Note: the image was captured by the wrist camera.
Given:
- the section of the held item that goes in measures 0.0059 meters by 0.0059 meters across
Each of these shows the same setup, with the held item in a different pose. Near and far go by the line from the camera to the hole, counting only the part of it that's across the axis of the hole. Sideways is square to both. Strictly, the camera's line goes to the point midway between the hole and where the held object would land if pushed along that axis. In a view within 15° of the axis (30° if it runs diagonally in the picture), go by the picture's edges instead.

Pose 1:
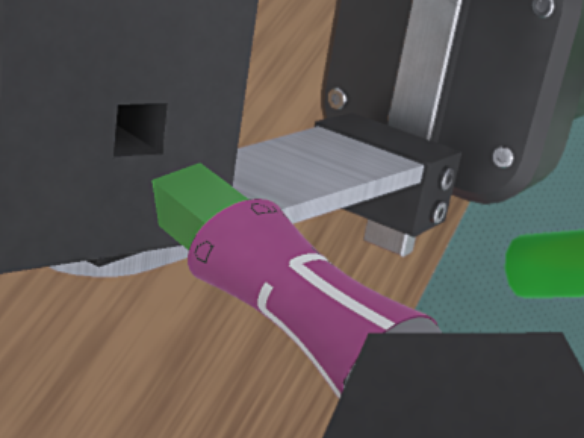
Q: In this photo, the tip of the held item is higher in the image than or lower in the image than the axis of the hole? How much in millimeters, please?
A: lower, 3.8 mm
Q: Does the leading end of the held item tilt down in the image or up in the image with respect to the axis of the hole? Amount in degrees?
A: up, 3°
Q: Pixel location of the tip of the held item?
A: (178, 193)
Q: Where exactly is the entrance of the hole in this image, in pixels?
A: (141, 130)
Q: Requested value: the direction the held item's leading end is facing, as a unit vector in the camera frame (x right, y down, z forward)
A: [-0.72, -0.48, 0.51]

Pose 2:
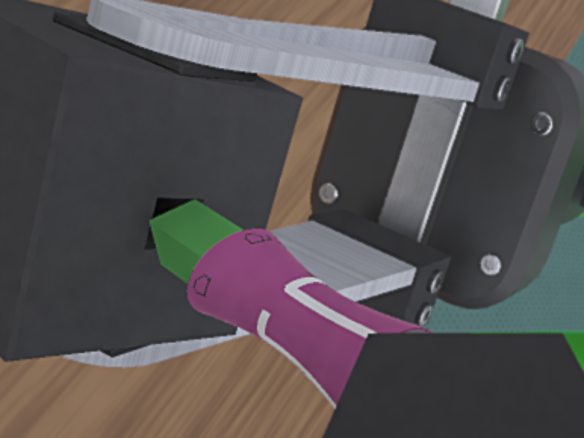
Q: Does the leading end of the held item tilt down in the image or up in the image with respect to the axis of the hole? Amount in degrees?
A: 0°
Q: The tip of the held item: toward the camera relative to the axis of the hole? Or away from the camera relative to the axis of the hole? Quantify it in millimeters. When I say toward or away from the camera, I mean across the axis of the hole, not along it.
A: toward, 1.5 mm
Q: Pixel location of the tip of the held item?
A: (176, 230)
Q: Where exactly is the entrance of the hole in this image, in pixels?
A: (174, 223)
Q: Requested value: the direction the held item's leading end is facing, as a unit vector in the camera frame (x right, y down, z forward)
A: [-0.74, -0.40, 0.55]

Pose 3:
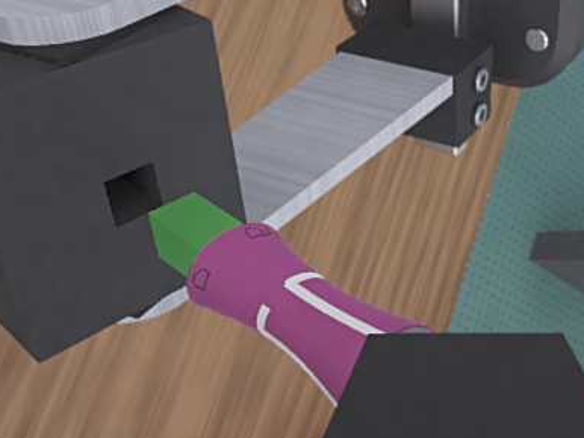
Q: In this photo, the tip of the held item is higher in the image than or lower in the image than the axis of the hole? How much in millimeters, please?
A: 0.0 mm
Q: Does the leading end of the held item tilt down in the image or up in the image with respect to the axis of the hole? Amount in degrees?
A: 0°
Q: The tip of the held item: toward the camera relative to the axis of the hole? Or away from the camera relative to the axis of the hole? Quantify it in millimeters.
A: 0.0 mm
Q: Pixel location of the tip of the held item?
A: (175, 223)
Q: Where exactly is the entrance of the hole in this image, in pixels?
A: (134, 194)
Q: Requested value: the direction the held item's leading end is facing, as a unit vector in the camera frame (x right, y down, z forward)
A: [-0.74, -0.41, 0.54]

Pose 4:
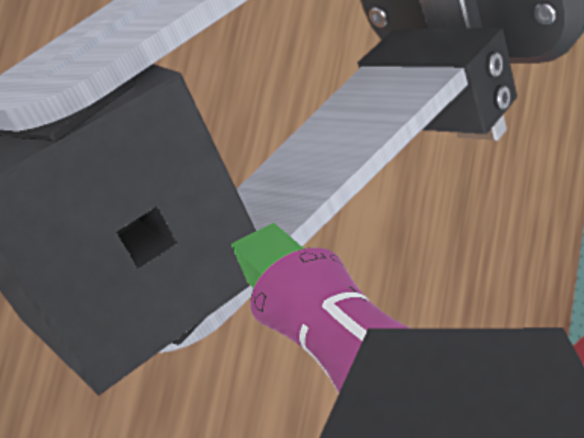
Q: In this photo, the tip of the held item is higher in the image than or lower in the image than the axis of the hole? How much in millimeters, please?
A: higher, 5.8 mm
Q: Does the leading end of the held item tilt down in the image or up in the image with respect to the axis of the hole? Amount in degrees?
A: up, 8°
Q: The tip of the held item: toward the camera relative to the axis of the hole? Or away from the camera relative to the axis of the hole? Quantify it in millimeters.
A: away, 3.4 mm
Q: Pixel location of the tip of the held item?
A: (259, 251)
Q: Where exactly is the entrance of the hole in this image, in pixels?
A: (147, 238)
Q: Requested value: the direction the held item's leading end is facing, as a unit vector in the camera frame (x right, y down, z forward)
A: [-0.56, -0.37, 0.74]

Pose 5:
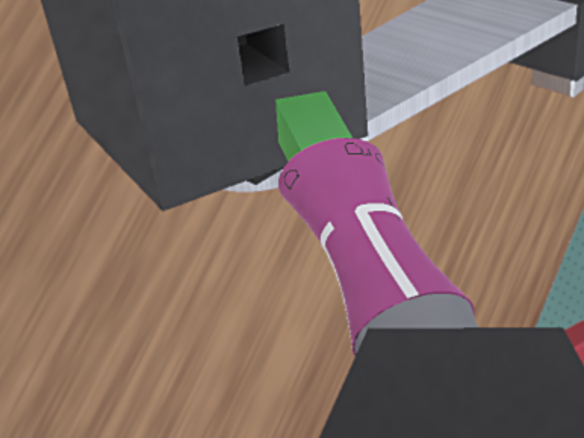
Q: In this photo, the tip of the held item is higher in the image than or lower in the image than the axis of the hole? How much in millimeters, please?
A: lower, 3.5 mm
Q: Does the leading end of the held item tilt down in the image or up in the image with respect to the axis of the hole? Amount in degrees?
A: up, 16°
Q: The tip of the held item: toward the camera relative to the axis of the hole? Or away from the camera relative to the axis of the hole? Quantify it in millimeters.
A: away, 1.7 mm
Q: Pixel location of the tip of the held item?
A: (301, 115)
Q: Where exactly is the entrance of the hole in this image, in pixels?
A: (264, 55)
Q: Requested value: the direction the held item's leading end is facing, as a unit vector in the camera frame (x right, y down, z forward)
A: [-0.41, -0.66, 0.63]

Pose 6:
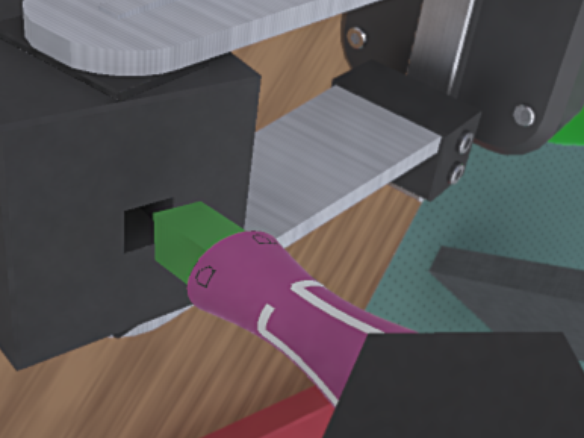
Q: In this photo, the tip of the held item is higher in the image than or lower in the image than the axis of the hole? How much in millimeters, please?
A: higher, 1.9 mm
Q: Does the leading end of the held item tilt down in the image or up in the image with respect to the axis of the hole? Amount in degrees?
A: down, 6°
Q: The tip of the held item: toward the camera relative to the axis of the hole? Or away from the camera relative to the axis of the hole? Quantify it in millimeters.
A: toward, 3.4 mm
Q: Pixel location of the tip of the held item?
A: (176, 229)
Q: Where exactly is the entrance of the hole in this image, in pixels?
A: (149, 225)
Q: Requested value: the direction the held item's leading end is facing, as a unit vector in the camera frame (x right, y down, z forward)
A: [-0.74, -0.41, 0.54]

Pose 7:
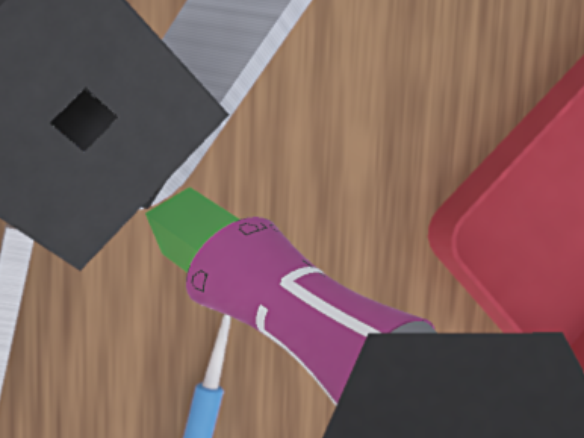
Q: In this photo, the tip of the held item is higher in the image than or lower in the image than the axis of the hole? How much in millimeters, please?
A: lower, 2.0 mm
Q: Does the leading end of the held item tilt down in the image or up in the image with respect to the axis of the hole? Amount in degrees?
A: down, 4°
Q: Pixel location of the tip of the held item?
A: (174, 219)
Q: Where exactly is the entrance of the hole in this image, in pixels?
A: (85, 120)
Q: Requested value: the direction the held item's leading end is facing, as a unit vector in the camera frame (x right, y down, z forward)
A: [-0.74, -0.41, 0.54]

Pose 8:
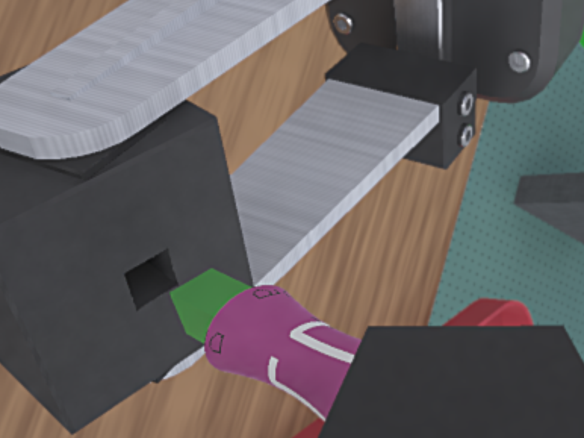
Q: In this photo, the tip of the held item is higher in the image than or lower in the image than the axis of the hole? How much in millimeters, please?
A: higher, 1.4 mm
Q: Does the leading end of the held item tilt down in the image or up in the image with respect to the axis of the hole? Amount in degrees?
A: down, 5°
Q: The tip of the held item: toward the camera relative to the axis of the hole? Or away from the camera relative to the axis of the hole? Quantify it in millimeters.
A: toward, 2.3 mm
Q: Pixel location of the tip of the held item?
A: (197, 300)
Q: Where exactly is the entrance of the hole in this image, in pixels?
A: (152, 279)
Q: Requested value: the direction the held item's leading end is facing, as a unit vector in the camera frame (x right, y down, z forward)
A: [-0.72, -0.25, 0.65]
